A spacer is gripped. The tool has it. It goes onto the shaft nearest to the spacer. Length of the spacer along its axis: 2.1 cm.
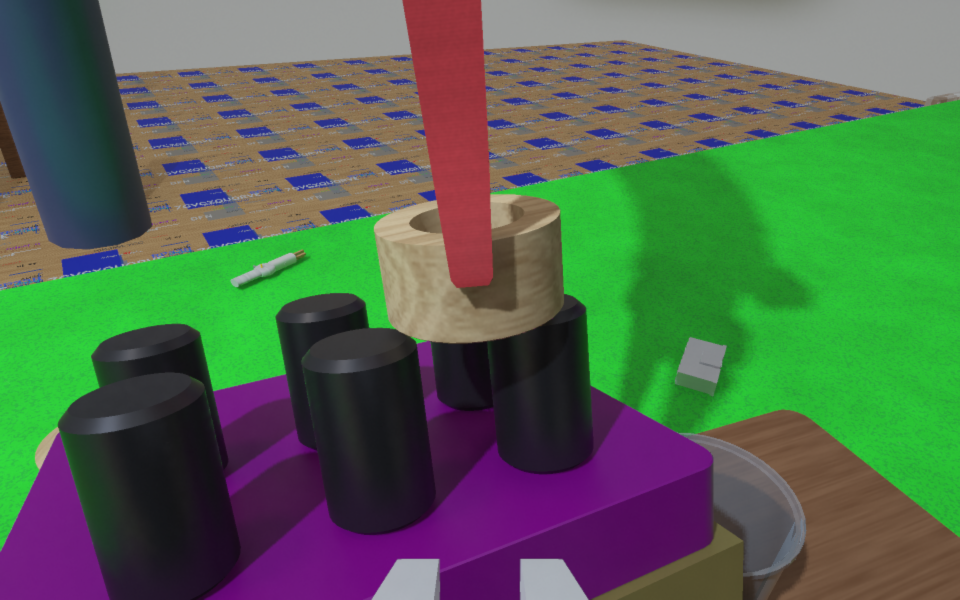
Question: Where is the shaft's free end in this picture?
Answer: [534, 303]
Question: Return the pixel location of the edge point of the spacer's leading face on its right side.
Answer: [563, 297]
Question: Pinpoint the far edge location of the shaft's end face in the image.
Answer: [531, 292]
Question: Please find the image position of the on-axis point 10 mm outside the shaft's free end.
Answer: [531, 263]
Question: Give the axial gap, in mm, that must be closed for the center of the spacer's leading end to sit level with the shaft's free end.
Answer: 2.7 mm
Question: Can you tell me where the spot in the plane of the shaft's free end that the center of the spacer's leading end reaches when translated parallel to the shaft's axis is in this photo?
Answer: [476, 315]
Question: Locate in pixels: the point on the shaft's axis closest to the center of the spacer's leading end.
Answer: [533, 292]
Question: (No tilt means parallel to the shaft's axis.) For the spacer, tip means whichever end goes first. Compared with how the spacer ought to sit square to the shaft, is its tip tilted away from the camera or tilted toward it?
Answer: Away from the camera
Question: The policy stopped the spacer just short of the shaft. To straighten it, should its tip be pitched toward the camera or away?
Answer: Its tip should be pitched toward the camera.
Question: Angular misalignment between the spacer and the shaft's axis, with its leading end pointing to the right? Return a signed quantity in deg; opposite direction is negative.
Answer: 0
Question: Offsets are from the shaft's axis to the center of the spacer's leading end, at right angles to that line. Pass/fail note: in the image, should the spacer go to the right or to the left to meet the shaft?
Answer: To the right
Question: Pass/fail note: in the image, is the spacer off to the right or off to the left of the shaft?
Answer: Off to the left
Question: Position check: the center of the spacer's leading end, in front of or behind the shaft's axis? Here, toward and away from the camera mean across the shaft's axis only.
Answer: In front
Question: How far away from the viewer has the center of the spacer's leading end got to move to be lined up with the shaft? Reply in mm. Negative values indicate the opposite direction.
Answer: 6.1
